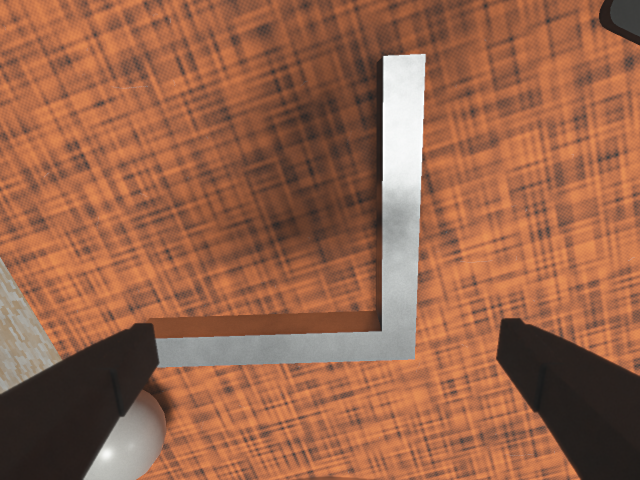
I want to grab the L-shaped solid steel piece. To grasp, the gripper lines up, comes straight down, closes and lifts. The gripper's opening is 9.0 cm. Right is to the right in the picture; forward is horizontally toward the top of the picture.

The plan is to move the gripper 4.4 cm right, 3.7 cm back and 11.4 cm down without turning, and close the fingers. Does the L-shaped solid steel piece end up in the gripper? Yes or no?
No

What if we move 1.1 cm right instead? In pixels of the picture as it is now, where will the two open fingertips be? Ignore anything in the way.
(198, 343) and (540, 339)

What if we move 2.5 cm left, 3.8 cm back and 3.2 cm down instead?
(136, 384) and (379, 381)

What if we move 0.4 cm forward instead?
(155, 331) and (499, 326)
